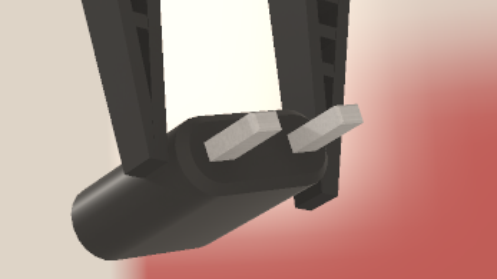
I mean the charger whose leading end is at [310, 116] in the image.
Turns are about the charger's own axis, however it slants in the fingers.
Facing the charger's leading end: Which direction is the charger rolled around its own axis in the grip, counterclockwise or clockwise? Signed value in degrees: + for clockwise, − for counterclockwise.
-15.4

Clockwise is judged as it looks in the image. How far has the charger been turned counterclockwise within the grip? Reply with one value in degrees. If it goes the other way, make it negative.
15.4
